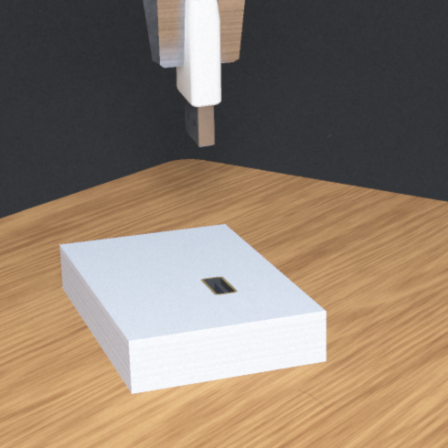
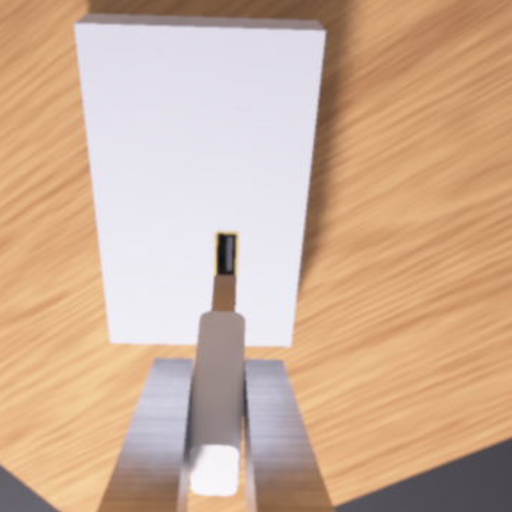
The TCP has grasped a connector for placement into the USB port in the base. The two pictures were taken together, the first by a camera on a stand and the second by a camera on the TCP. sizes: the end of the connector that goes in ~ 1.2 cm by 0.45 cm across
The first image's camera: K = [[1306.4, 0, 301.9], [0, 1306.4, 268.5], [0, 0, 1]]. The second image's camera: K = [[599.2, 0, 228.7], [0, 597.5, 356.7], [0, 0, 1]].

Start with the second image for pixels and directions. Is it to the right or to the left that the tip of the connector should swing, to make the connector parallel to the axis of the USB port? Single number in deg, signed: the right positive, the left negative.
-2
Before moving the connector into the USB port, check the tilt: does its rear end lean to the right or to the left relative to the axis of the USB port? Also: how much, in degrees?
2° left
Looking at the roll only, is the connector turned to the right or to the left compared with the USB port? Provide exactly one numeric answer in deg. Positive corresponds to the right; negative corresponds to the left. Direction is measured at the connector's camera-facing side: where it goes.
0
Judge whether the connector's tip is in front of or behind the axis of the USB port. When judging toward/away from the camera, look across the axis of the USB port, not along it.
In front
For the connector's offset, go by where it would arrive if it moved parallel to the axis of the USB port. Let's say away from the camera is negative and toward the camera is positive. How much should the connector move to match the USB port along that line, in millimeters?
-10.8 mm
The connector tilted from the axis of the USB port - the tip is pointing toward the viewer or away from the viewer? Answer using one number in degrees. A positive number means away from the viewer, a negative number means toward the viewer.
-9
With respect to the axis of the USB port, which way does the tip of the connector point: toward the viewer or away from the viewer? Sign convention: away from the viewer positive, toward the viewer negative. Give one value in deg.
-9
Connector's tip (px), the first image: [199, 137]
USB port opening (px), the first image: [218, 285]
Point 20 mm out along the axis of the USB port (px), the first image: [216, 215]
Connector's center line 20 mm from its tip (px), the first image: [198, 67]
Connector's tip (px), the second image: [224, 298]
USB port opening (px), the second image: [226, 255]
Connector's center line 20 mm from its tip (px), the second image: [220, 373]
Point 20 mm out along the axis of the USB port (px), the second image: [226, 295]
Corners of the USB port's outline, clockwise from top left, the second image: [216, 232], [236, 233], [235, 276], [215, 276]
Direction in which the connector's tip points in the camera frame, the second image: [0.04, -0.73, 0.69]
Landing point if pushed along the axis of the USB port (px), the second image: [224, 216]
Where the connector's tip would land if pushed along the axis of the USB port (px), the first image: [204, 273]
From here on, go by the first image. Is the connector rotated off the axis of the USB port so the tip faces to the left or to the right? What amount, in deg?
1° left
